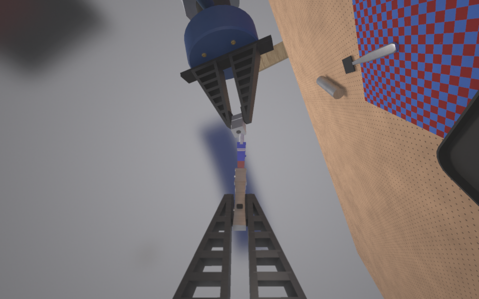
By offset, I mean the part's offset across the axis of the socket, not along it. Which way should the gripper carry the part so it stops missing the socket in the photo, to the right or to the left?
It should carry it to the left.
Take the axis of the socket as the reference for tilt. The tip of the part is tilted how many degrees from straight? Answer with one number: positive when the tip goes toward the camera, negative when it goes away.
-4°
